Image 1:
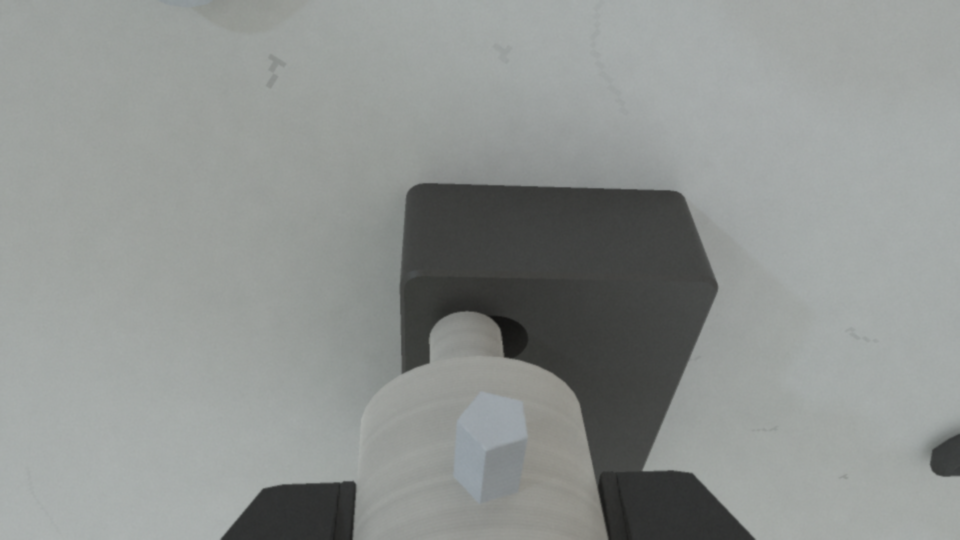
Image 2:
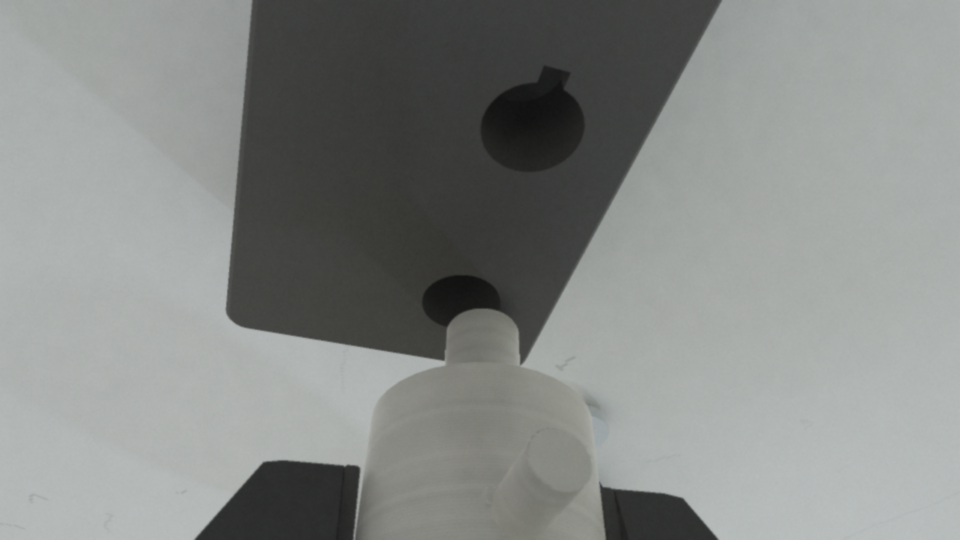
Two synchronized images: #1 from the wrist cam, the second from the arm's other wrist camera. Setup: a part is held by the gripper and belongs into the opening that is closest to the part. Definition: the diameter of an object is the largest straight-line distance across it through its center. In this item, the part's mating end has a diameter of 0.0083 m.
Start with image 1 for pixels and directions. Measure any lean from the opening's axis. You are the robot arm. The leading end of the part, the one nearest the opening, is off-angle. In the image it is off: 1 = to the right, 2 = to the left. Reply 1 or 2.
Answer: 2
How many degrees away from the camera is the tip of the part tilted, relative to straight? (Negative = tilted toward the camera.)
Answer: 2°
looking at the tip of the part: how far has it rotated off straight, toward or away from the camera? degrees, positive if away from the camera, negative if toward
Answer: +2°
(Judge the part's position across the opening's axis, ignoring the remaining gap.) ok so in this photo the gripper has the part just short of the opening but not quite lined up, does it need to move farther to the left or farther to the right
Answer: farther to the right
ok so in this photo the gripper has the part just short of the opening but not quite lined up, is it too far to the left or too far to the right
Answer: too far to the left
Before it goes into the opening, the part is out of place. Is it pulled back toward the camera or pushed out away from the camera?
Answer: Pulled back
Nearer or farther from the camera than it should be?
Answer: nearer
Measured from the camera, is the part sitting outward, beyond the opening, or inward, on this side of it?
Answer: Inward
